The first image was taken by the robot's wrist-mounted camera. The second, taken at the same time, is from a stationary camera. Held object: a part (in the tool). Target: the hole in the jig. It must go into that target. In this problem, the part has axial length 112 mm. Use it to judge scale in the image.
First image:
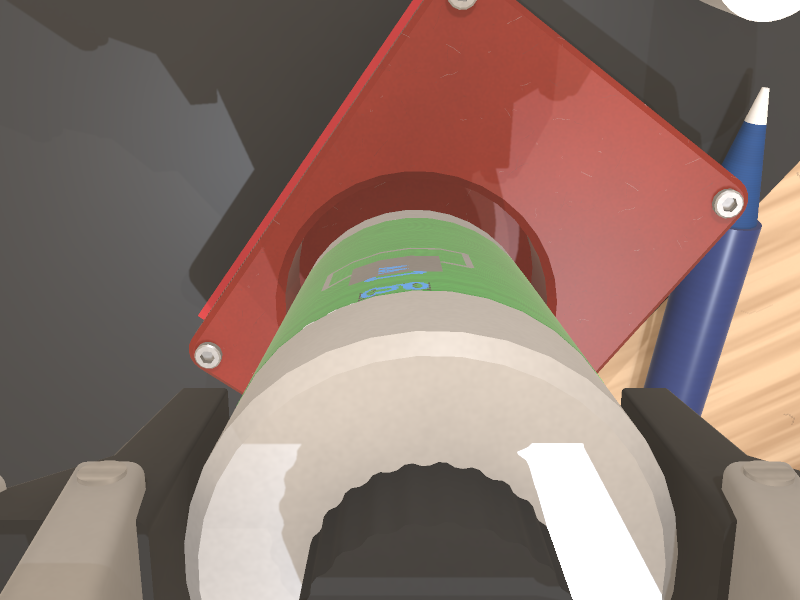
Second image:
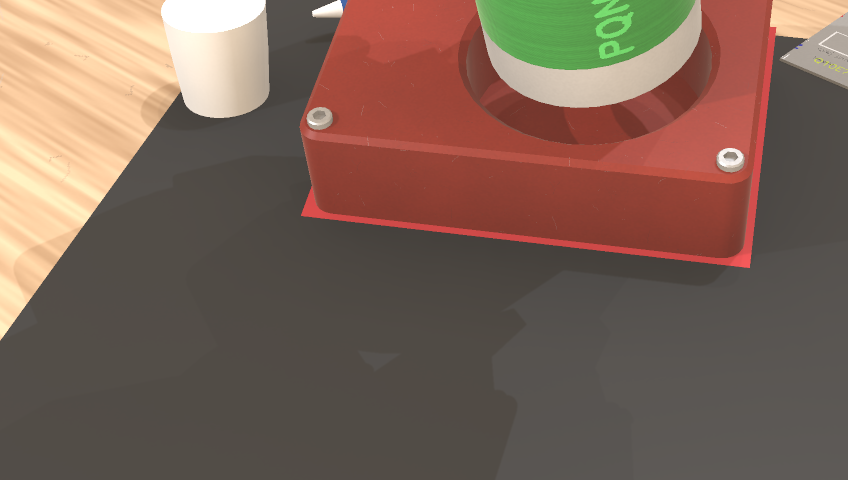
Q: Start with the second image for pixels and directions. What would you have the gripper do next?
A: Tilt the part's rear end 7° right and 2° farther from the camera, pivoting on its leading end. Then slide it straight in.
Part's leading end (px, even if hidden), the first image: [414, 325]
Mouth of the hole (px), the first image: [415, 310]
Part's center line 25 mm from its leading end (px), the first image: [416, 358]
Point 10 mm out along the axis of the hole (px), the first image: [416, 326]
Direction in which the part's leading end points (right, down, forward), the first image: [0.00, -0.24, 0.97]
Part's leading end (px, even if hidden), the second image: [593, 34]
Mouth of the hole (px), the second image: [587, 51]
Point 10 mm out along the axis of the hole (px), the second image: [587, 21]
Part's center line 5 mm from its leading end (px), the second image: [591, 19]
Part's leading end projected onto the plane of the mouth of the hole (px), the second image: [593, 50]
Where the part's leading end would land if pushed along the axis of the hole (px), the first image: [414, 316]

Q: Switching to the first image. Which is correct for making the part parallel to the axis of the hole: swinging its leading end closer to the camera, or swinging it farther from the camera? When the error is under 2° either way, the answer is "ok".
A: Closer

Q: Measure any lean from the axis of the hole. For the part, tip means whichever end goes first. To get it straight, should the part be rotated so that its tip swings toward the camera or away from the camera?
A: Toward the camera

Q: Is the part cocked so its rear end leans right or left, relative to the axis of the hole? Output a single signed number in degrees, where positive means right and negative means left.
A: 1
